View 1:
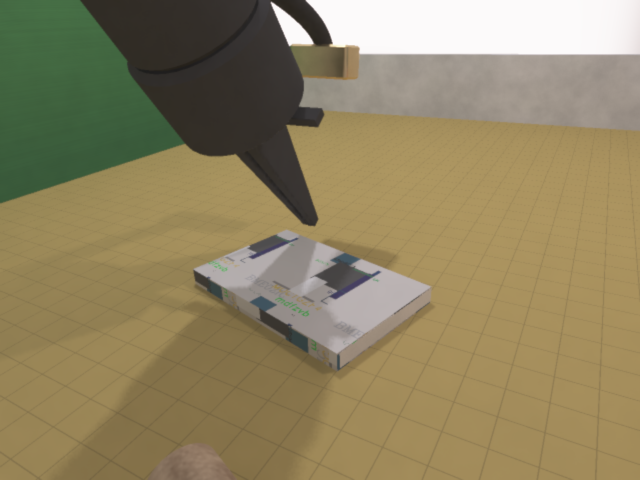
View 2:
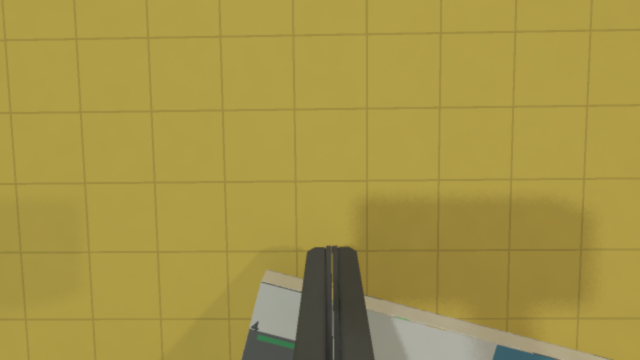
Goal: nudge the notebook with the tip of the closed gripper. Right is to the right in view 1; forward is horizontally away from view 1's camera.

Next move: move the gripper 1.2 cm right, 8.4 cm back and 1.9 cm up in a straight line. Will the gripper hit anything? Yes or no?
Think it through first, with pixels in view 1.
Path of the gripper's tip: (311, 222) to (327, 247)
Height above the table: 1.8 cm to 3.6 cm
Nothing is in the way.
Answer: No
